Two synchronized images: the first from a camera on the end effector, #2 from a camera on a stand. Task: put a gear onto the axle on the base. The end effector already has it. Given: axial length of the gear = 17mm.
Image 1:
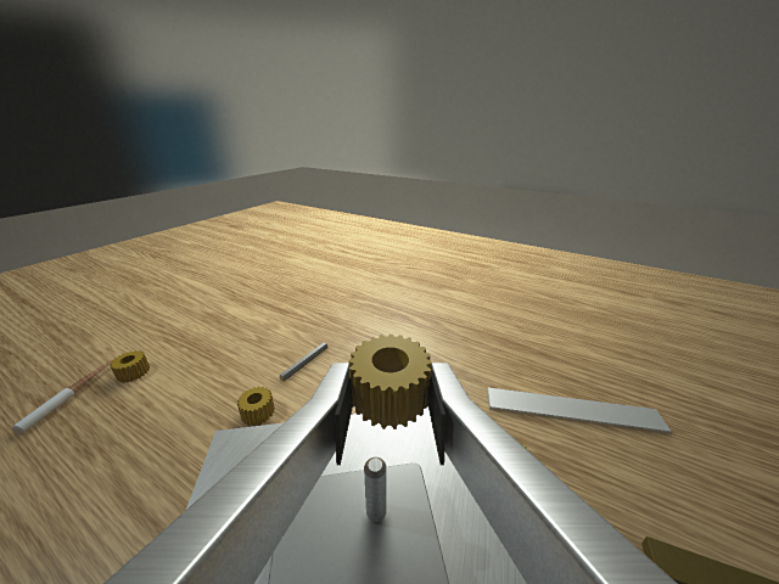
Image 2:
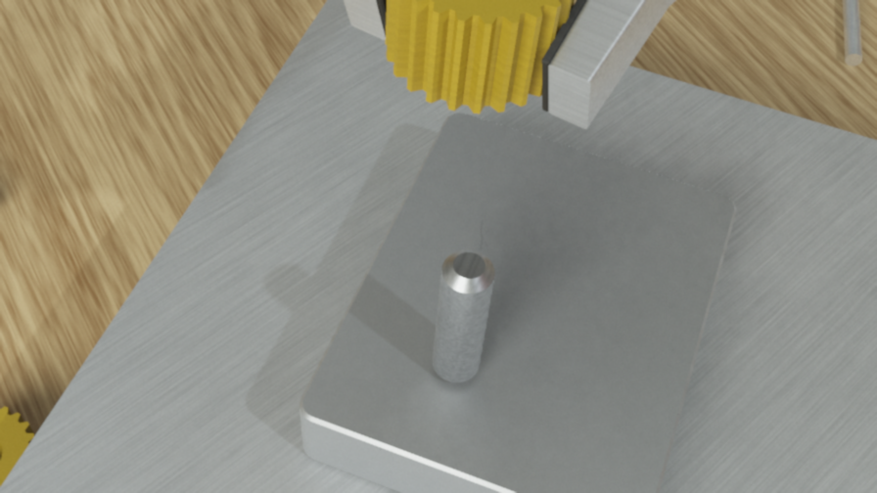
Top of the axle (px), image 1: (375, 464)
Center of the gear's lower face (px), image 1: (390, 396)
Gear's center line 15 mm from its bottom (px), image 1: (390, 364)
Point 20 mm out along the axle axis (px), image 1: (374, 433)
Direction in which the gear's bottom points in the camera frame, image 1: [0.00, 0.88, 0.48]
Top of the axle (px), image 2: (469, 265)
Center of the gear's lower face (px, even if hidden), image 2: (473, 50)
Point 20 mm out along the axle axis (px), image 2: (478, 197)
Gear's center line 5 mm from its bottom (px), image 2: (476, 25)
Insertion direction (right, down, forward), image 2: [-0.06, 0.59, 0.81]
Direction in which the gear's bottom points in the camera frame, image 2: [-0.07, 0.60, 0.79]
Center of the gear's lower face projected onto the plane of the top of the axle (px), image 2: (453, 231)
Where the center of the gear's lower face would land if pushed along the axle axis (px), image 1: (389, 476)
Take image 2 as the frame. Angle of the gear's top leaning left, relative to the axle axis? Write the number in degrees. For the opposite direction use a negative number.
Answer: 0
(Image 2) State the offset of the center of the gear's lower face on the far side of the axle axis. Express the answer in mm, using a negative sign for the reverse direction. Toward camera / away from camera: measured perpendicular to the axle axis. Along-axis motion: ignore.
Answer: 7
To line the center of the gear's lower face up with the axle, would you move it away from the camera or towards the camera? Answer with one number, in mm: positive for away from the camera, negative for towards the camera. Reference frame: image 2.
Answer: -7
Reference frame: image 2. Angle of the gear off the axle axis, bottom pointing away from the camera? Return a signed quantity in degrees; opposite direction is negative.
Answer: -1
